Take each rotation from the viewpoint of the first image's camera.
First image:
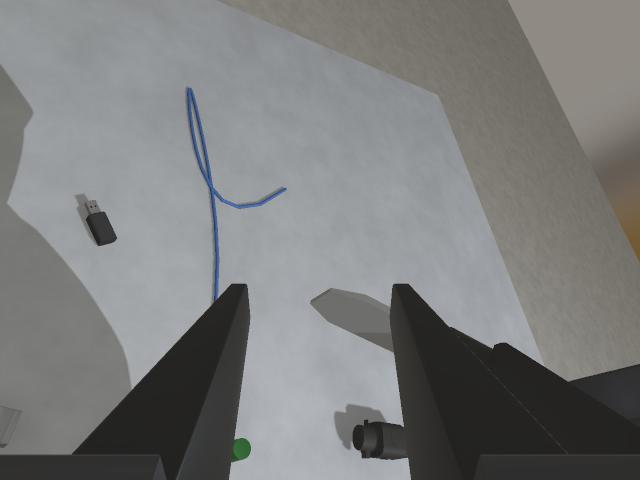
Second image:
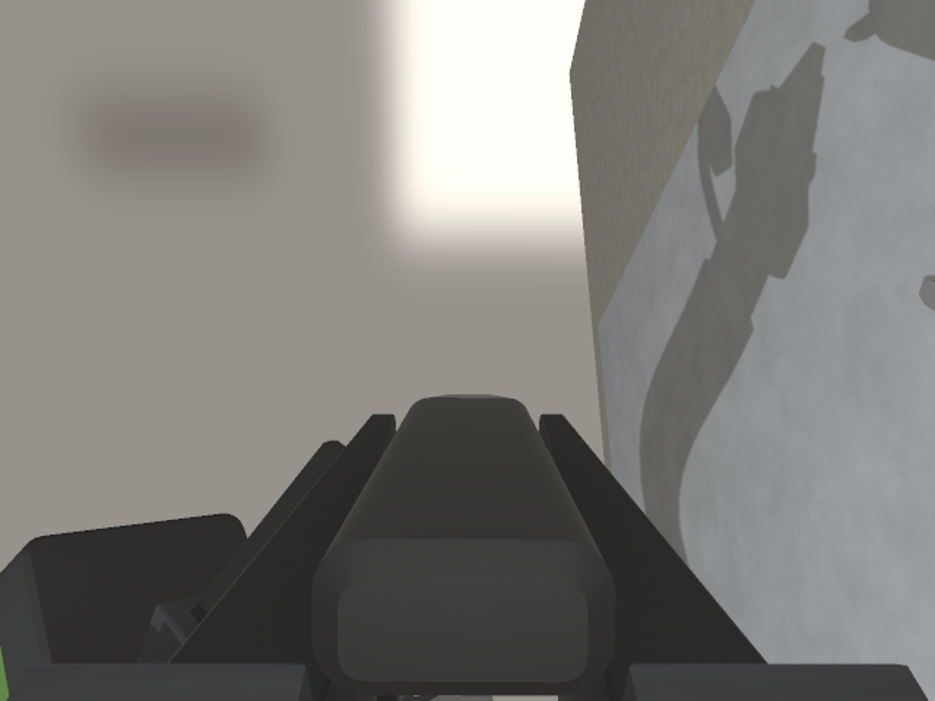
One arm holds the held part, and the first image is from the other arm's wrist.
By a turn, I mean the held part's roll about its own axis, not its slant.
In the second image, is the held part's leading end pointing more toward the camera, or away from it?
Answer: away
